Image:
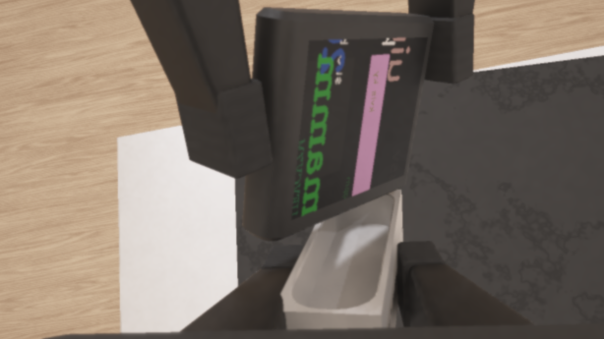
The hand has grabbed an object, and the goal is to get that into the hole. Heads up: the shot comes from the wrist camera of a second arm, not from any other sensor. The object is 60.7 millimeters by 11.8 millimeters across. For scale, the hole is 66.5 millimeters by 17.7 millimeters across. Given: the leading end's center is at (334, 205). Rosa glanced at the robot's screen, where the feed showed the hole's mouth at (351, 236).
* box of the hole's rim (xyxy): [293, 191, 393, 307]
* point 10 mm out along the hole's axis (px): (348, 199)
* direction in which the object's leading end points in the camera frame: [-0.11, 0.93, 0.35]
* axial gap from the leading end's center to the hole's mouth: 5.2 mm
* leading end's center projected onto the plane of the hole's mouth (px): (335, 224)
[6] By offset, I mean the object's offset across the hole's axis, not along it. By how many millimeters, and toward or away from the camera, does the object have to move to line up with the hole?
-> 8.9 mm toward the camera.
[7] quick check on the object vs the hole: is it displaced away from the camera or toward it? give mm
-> away from the camera, 8.9 mm
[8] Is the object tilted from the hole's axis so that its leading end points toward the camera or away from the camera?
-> away
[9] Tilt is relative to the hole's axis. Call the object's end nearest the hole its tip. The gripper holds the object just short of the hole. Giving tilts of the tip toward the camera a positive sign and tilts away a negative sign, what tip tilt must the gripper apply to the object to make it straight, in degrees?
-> +1.9°
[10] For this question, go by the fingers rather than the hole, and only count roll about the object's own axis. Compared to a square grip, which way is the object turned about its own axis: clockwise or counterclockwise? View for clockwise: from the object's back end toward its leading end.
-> counterclockwise
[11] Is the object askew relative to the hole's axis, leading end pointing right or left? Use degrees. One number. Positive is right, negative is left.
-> -10.5
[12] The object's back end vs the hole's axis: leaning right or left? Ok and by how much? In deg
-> 10.5° right
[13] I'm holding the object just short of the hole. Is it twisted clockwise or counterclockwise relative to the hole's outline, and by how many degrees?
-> Clockwise, 27.4 degrees.
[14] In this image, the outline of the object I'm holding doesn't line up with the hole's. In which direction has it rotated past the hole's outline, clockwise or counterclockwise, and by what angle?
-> Clockwise, 27.4°.
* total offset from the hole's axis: 9.6 mm
